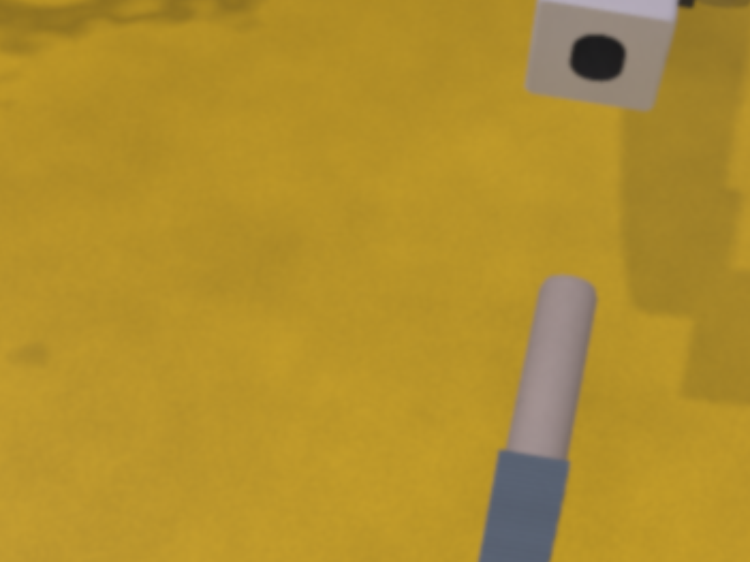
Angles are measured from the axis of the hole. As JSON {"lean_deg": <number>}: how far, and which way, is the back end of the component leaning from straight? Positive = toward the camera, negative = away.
{"lean_deg": -4.0}

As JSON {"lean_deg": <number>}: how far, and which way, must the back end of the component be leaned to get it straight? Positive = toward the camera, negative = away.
{"lean_deg": 4.0}

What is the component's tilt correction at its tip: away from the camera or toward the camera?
The tip needs 4.0° away from the camera.

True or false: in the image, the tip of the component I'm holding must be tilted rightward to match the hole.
False
